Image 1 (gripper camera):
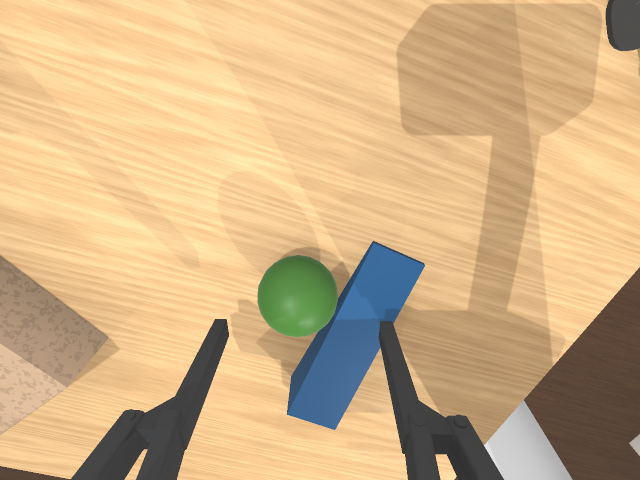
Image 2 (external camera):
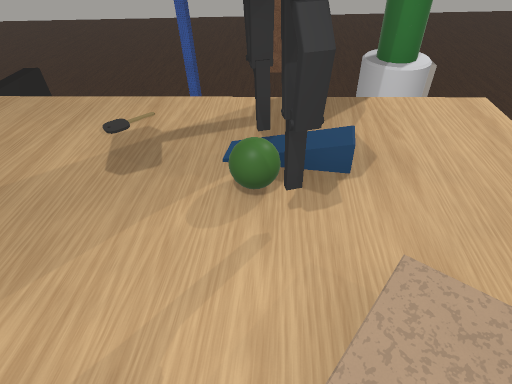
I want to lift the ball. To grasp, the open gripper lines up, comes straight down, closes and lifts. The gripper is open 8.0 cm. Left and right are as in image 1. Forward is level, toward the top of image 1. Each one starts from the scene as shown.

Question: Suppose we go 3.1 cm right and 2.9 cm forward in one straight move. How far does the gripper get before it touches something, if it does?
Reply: About 2.4 cm

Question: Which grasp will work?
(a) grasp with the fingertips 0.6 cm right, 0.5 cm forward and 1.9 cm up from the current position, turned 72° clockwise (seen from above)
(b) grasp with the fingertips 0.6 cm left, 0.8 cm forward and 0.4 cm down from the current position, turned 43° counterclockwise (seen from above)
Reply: (b)

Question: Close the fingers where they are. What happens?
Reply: A finger catches its edge, and pushes it aside.

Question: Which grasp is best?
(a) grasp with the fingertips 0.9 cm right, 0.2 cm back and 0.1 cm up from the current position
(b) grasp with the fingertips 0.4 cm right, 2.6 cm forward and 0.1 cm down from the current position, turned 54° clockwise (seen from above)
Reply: (b)

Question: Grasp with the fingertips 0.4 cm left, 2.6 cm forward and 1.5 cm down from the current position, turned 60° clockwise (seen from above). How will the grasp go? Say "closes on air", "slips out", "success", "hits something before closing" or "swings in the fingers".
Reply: hits something before closing

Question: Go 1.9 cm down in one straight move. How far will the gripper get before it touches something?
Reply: About 1.2 cm

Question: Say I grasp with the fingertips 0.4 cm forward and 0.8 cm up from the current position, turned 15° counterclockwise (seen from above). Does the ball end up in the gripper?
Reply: No

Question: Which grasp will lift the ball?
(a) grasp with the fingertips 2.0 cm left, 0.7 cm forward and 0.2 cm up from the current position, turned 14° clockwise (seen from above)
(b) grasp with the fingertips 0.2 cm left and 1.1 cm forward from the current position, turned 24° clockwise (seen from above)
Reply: (b)

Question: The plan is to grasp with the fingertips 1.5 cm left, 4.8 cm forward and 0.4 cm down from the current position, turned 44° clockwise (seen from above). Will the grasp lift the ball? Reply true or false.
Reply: false
